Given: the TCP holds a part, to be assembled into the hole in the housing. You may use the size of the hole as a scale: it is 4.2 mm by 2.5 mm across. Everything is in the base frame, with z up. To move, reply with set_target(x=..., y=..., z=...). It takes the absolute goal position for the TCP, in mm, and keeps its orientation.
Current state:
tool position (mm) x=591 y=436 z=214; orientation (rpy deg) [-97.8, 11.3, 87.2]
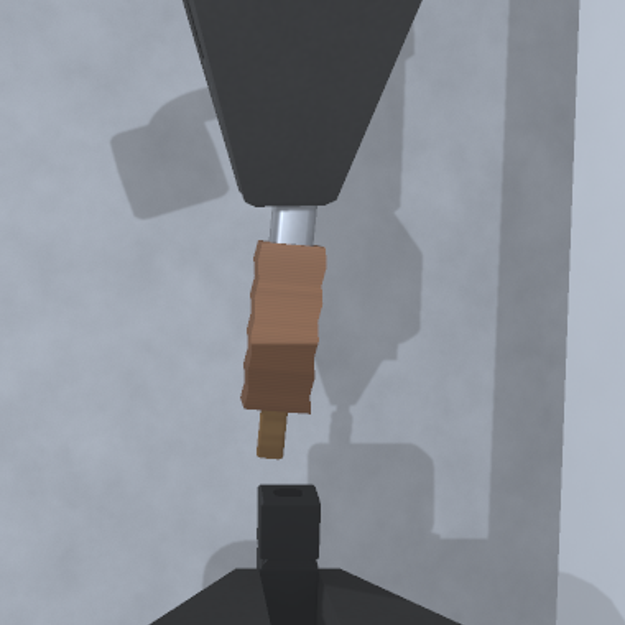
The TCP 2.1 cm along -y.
set_target(x=591, y=415, z=214)
